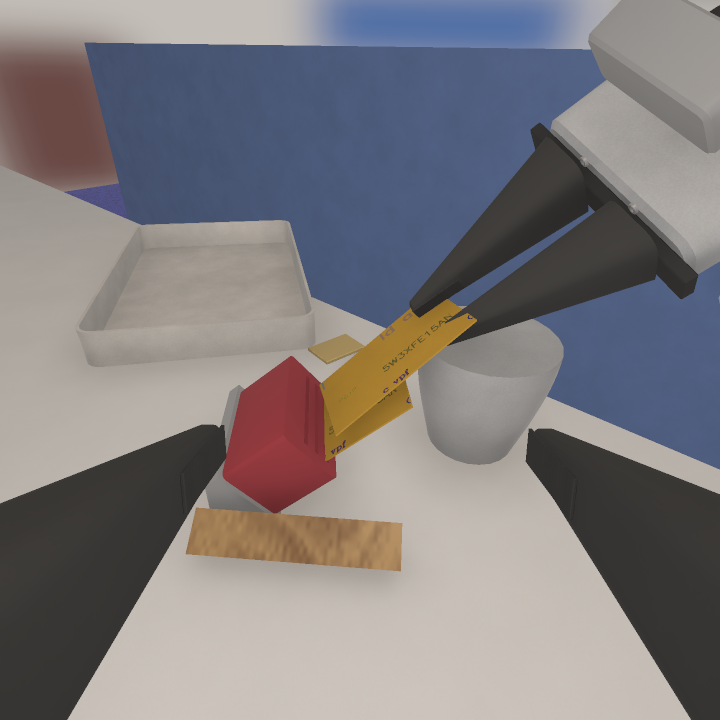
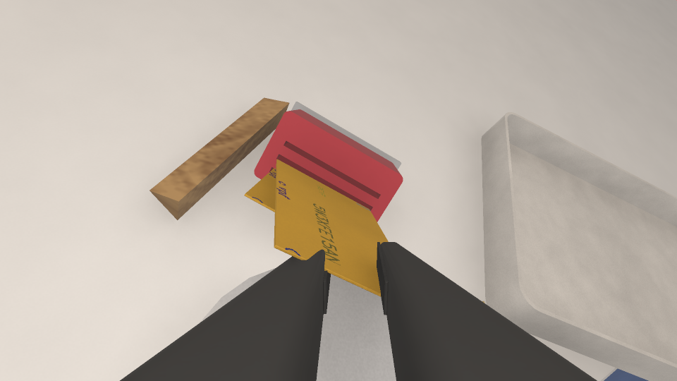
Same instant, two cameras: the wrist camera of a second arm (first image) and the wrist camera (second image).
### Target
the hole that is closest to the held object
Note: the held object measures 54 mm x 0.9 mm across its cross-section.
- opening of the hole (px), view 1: (316, 415)
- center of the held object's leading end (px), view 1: (326, 408)
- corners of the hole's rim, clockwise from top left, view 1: (315, 383), (318, 386), (318, 454), (314, 451)
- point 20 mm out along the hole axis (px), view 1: (345, 396)
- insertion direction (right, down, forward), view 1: [-0.79, 0.54, 0.28]
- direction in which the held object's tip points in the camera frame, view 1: [-0.76, 0.64, 0.10]
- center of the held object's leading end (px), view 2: (324, 185)
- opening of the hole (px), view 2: (325, 183)
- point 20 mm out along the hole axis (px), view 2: (322, 192)
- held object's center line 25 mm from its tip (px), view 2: (331, 204)
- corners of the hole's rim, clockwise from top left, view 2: (278, 153), (373, 207), (370, 211), (276, 158)
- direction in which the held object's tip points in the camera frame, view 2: [-0.16, -0.33, 0.93]
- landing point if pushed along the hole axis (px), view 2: (325, 182)
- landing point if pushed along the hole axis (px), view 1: (316, 415)
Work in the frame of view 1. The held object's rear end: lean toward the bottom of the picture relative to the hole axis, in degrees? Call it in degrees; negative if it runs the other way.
-6
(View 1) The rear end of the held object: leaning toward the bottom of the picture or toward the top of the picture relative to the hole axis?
up
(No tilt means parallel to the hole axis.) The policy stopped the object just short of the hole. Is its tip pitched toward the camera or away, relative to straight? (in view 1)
Its tip is pitched toward the camera.
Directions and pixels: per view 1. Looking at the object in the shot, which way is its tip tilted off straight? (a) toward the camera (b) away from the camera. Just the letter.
a
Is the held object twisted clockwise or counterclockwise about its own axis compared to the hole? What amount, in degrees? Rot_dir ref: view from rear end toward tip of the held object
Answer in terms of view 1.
2° clockwise
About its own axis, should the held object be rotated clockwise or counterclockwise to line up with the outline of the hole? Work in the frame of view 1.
counterclockwise
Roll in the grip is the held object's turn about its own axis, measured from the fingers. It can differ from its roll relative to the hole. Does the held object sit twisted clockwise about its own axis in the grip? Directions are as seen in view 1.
yes
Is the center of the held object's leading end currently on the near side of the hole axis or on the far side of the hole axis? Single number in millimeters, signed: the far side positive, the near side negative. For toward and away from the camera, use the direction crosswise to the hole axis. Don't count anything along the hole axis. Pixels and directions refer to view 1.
-0.1
